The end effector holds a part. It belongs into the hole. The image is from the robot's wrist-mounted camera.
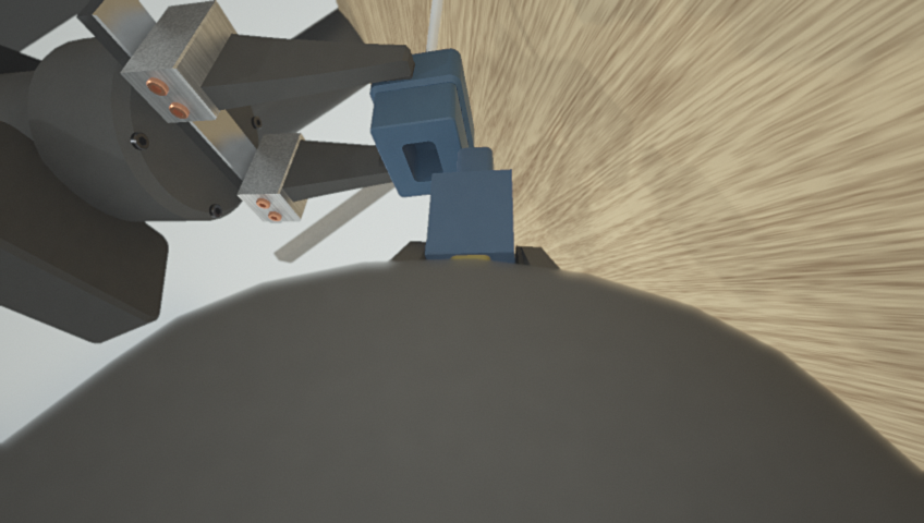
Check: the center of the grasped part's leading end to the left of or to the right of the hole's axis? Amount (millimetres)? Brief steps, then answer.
Leading end at [477, 166], hole at [424, 162]
Gap along the axis ≈ 4.9 mm
Pushed straight in, it lands at [476, 153]
Its miss has a component of 52.7 px right
Scale that way ≈ 3.53 px/mm
Offset = 52.7 / 3.53 = 14.9 mm
So: 14.9 mm right

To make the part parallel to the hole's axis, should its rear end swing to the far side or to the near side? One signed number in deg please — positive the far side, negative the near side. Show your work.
If it were straight, the part would be seen about 48° from end-on
It's seen about 48° from end-on
Its rear end leans 48 - 48 = 0°
So: 0

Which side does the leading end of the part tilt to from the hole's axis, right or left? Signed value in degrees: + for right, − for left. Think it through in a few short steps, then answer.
Leading end at [477, 166]
20 mm back along its center line: [476, 227]
If it were straight, that would be at [479, 227]
The difference has a component of 3.0 px left
At about 3.98 px/mm, that's 3.0 / 3.98 = 0.8 mm
Its rear end leans asin(0.8 / 20) = 2° that way, so its leading end points right
So: 2

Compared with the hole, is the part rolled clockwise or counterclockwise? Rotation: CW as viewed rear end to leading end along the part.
Clockwise

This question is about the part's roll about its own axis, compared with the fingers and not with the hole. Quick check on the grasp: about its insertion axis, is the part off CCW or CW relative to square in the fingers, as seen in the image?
CCW

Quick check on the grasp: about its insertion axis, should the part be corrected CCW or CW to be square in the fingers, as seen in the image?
CW

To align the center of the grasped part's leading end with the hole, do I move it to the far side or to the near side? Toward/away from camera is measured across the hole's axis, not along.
Far side

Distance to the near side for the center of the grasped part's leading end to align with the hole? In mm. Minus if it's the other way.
-4.0

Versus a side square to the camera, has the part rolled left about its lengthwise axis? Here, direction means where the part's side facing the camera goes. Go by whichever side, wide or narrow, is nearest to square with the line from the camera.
Yes
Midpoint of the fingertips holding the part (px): [474, 254]
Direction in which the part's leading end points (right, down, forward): [0.04, -0.87, 0.49]
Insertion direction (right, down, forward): [0.00, -0.87, 0.50]
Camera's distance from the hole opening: 13.0 cm
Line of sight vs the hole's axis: 47°
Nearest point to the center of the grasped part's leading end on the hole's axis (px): [423, 175]
